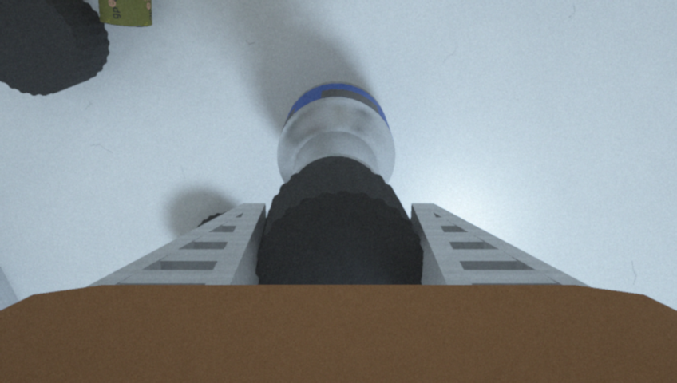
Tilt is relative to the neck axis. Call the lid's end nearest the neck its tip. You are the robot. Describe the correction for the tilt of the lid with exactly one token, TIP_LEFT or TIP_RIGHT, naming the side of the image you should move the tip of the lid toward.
TIP_RIGHT
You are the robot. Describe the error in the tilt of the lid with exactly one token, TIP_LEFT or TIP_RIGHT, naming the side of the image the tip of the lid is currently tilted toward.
TIP_LEFT
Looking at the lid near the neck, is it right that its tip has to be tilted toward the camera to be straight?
Yes
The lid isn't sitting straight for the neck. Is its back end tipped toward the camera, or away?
Toward
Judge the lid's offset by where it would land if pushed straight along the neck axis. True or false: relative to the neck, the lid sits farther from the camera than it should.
False
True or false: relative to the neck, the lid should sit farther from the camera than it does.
True
